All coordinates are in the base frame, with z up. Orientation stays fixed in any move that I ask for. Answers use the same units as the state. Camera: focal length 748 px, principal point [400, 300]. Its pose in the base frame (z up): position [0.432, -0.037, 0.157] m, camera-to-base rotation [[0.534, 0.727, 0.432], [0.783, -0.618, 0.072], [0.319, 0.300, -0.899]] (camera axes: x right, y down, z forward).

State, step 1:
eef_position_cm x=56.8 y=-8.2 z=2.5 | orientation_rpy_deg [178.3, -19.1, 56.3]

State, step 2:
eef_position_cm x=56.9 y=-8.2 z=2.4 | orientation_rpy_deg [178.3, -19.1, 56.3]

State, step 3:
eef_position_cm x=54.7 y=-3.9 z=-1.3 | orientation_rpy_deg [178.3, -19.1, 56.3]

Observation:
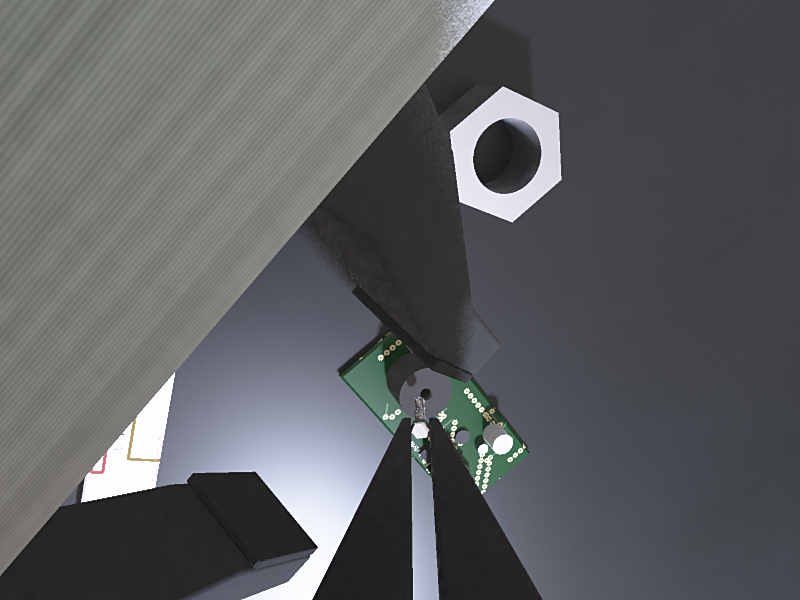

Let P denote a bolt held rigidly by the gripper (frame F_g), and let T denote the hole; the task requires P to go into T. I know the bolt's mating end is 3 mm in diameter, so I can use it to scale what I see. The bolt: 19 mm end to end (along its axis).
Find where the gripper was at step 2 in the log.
x=56.9 y=-8.2 z=2.4
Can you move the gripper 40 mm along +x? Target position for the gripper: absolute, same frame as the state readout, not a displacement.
x=58.7 y=-3.9 z=-1.3
